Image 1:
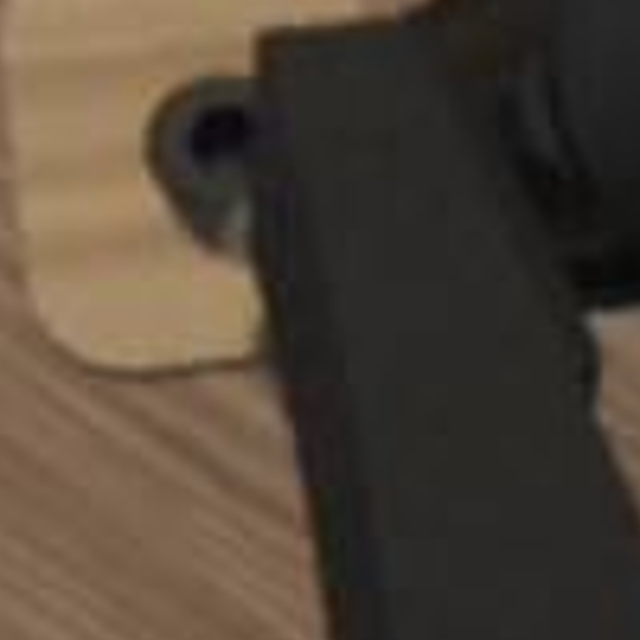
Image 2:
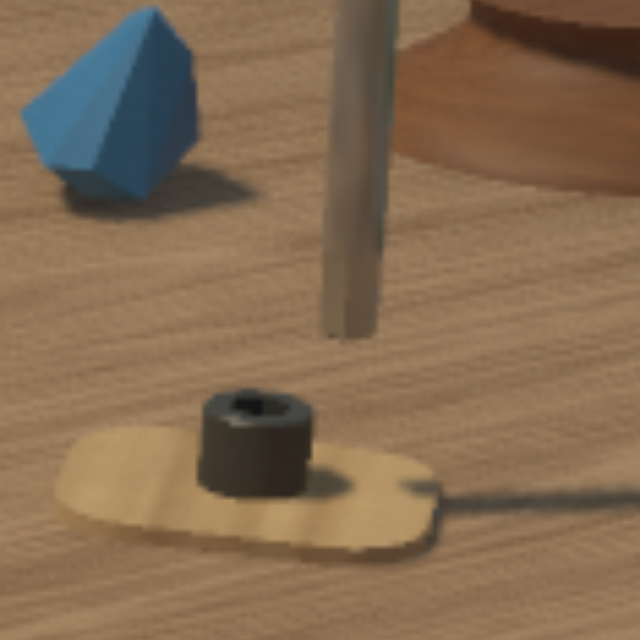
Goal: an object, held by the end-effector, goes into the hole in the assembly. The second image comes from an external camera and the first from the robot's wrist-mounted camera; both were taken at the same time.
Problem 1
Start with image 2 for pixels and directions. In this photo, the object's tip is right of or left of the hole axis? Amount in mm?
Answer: 8.7 mm right
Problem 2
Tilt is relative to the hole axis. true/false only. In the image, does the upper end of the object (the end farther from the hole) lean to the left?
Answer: true
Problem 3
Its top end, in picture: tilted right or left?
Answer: left
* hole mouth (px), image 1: x=224, y=140
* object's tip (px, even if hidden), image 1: x=257, y=235
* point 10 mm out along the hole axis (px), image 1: x=242, y=136
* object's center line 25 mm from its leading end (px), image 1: x=310, y=217
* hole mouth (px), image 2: x=259, y=406
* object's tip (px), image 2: x=348, y=334
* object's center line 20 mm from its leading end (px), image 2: x=358, y=160
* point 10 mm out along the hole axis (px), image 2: x=269, y=321
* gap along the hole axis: 9.4 mm
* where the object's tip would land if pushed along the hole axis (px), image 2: x=338, y=413
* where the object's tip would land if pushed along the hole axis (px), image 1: x=239, y=234
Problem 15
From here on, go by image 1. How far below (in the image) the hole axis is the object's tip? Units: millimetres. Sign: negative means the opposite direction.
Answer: 8.6
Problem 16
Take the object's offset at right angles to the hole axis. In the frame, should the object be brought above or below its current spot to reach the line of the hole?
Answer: Above
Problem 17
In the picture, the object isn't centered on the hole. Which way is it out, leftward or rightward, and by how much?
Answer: Rightward, 1.2 mm
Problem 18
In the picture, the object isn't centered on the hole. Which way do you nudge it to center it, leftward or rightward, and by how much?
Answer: Leftward, 1.2 mm
